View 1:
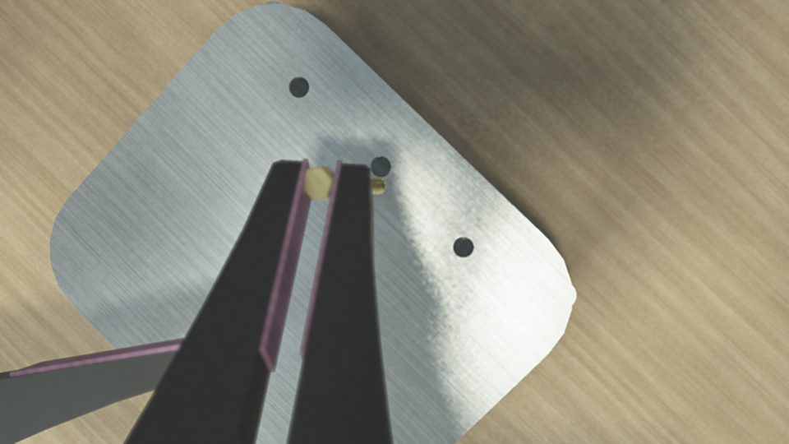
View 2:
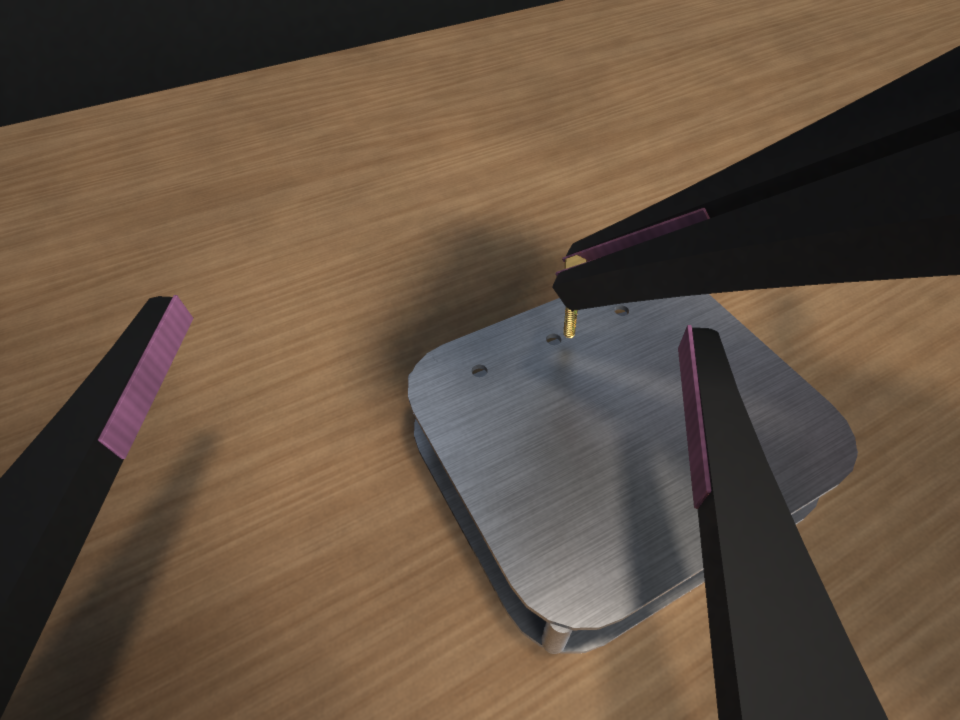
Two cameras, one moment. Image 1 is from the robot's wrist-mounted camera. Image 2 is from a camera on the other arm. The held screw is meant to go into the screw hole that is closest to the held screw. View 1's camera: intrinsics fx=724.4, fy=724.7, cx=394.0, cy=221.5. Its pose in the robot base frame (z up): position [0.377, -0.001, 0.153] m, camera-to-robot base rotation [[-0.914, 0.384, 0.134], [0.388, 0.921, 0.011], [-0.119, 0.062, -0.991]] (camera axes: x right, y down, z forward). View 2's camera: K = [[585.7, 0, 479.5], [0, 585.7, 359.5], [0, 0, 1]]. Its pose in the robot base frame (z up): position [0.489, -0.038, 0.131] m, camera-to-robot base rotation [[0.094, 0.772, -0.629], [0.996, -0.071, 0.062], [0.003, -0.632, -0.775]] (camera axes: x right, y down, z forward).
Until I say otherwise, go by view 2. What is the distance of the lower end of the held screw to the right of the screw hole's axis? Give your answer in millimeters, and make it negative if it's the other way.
+3.5
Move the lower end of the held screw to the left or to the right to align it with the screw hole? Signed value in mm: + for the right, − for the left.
-3.5
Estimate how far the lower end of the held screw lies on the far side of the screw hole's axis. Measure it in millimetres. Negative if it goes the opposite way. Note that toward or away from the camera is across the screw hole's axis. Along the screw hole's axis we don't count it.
-0.3
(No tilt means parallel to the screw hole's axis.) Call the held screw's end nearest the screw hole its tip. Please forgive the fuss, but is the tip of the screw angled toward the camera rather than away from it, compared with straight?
No
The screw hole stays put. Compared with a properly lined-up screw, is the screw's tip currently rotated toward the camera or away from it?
The tip is rotated 10.8° away from the camera.
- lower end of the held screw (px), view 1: [378, 186]
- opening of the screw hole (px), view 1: [380, 166]
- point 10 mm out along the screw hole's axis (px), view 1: [372, 165]
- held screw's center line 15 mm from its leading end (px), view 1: [348, 184]
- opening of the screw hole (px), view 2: [553, 339]
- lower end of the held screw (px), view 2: [569, 333]
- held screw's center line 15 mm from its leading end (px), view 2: [572, 298]
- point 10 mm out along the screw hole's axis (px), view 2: [557, 311]
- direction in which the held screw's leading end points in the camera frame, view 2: [0.08, 0.49, 0.87]
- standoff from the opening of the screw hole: 3.4 mm
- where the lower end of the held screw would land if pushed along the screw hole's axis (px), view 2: [567, 342]
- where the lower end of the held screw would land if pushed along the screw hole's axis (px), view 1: [381, 185]
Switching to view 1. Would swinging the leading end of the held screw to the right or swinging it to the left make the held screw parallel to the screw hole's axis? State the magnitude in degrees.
11.0° left
